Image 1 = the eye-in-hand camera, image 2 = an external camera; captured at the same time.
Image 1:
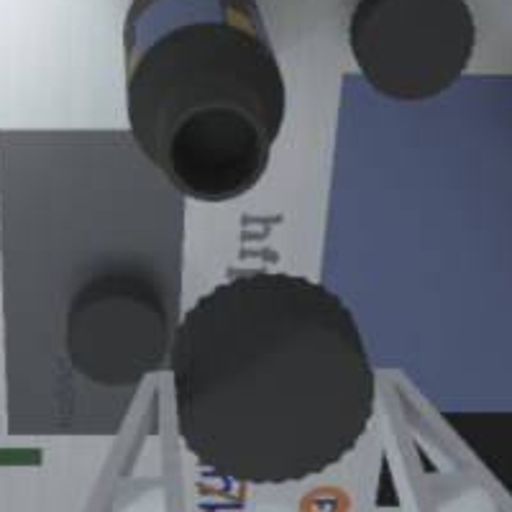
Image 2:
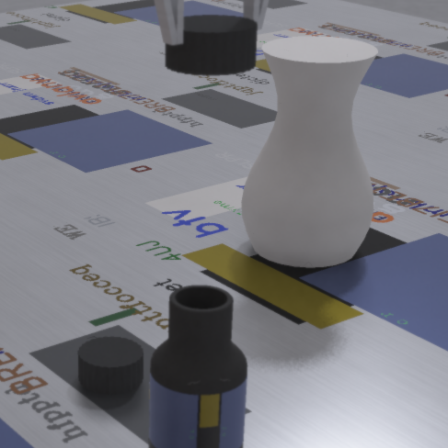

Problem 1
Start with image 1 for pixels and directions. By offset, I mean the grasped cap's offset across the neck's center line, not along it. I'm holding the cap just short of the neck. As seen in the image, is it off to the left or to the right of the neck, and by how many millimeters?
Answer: To the right, 1.2 mm

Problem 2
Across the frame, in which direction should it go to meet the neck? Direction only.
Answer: left

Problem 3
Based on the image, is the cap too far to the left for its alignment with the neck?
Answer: No

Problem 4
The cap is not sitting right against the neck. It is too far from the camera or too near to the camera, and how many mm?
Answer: Too near to the camera, by 0.9 mm.

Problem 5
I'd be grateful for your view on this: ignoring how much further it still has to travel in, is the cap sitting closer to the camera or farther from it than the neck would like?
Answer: closer

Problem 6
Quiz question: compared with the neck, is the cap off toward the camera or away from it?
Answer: Toward it
